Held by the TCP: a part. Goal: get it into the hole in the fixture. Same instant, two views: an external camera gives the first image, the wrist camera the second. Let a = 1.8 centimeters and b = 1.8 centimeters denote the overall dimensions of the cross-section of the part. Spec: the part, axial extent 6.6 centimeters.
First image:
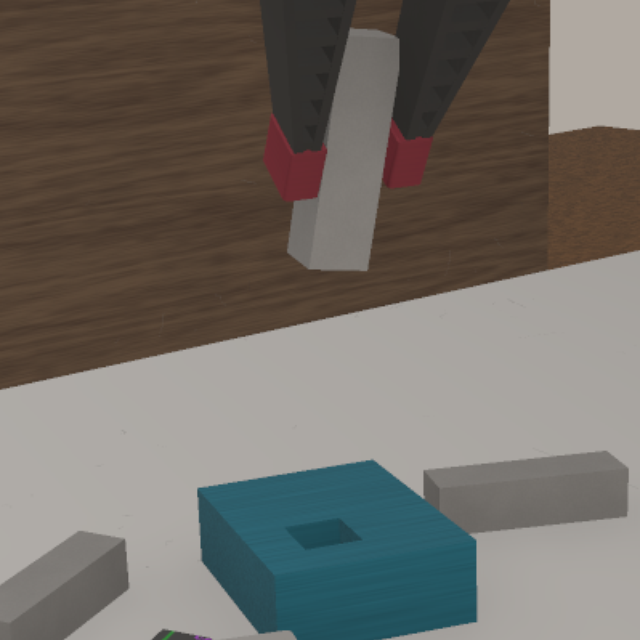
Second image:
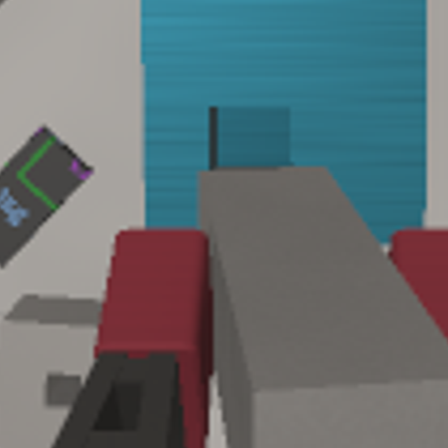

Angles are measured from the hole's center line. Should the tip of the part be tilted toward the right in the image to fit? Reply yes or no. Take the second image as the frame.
yes
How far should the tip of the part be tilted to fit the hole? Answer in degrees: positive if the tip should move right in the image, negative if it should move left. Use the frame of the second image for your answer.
+8.7°
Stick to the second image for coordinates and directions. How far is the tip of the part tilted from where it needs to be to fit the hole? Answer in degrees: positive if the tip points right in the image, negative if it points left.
-8.7°
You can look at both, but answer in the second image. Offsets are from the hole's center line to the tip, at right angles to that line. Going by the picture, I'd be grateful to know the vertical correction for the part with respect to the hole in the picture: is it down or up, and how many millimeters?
Down, 1.8 mm
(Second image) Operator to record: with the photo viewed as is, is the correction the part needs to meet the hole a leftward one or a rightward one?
Leftward
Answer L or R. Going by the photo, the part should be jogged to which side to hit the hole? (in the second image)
L
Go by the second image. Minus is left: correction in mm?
-5.0 mm
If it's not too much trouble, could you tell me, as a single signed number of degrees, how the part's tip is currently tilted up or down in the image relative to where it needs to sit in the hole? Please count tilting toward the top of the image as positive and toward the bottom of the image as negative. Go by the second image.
+5.0°
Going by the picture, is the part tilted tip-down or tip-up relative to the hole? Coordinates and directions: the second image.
tip-up
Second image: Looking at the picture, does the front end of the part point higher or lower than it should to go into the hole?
higher
